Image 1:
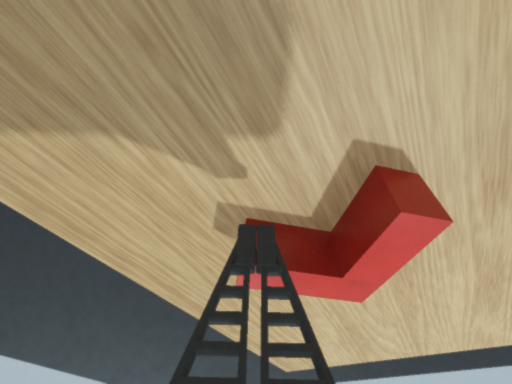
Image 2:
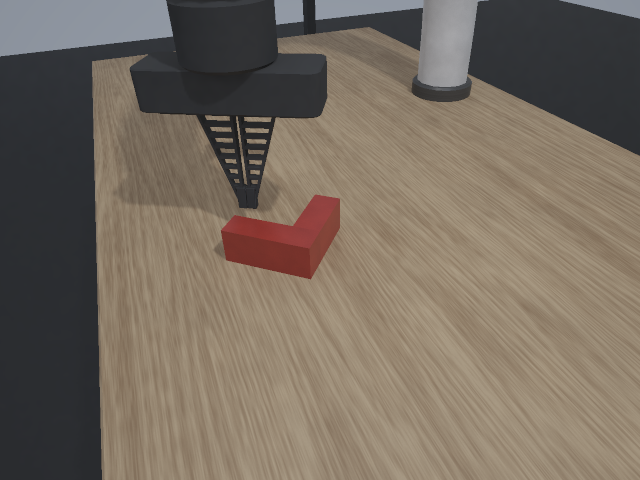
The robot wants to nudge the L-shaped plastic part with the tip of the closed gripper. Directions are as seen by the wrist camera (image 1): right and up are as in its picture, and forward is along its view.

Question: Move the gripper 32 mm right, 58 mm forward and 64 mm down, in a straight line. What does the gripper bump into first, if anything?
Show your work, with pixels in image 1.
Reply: Path of the gripper's tip: [256, 229] to [302, 308]
Height above the table: 27 mm to 27 mm
After 22 mm, a finger hits the L-shaped plastic part at [254, 266].
Answer: The L-shaped plastic part

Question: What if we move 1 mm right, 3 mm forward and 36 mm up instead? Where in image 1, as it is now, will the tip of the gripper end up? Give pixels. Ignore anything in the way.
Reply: [257, 155]
